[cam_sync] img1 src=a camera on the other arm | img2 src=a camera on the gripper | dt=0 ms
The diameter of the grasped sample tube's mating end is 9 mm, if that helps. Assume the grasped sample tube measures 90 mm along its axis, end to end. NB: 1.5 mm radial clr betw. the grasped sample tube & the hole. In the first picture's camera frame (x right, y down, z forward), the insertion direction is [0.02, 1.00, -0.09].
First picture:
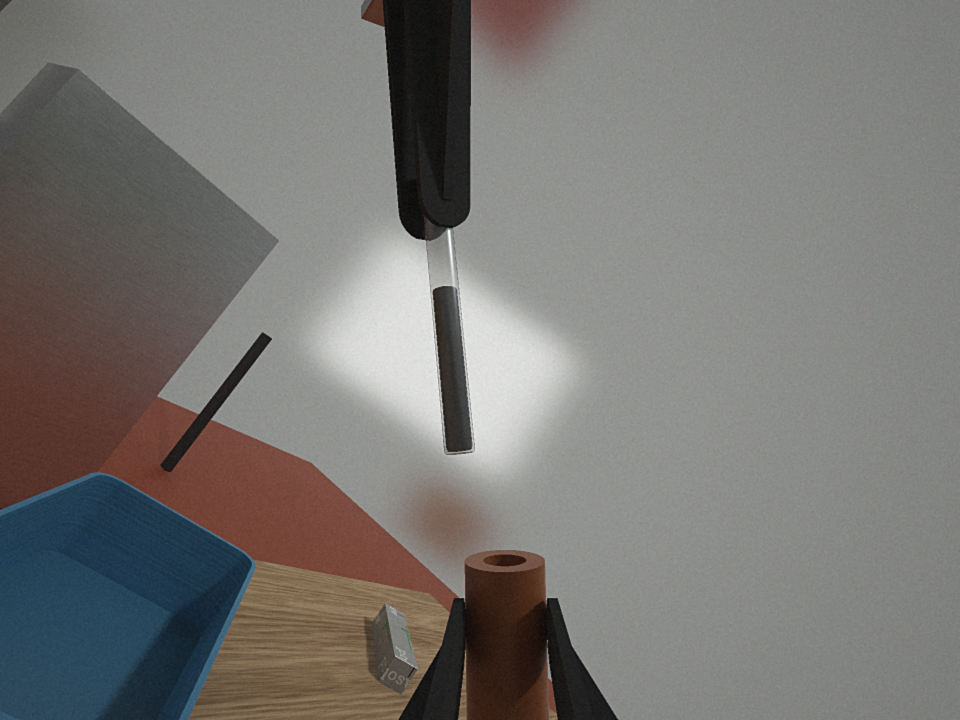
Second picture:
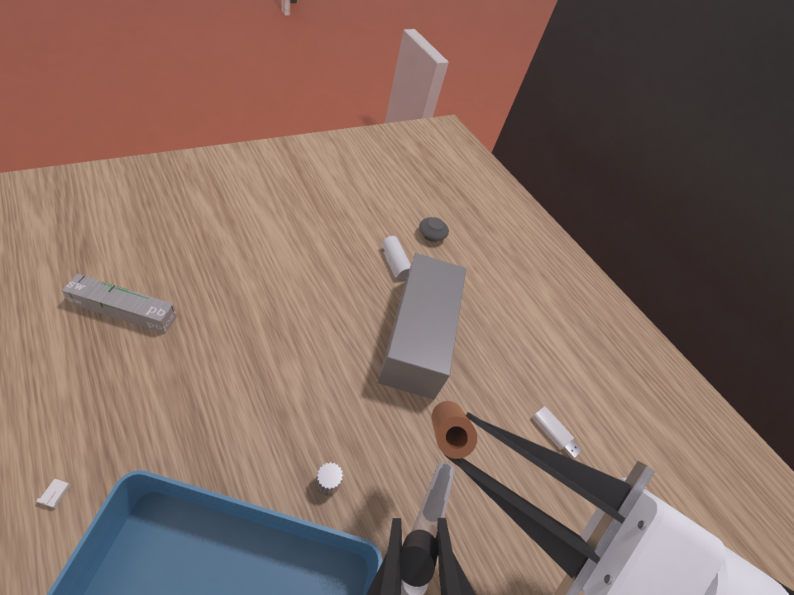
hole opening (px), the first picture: (504, 560)
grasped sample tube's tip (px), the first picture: (460, 453)
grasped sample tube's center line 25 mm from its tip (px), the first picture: (452, 368)
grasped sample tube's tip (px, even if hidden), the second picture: (445, 470)
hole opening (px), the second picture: (456, 437)
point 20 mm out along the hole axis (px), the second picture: (460, 446)
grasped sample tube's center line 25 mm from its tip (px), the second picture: (439, 488)
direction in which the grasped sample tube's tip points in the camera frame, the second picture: [0.20, 0.08, 0.98]
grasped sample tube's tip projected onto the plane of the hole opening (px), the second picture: (441, 454)
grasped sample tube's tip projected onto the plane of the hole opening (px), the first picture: (461, 558)

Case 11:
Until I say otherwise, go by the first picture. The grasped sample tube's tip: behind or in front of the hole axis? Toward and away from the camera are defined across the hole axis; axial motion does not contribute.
behind

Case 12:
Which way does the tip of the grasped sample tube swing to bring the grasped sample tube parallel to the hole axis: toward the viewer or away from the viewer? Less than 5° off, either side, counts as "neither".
away

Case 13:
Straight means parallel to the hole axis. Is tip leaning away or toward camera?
toward

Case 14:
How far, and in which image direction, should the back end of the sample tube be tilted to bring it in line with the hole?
5° to the right
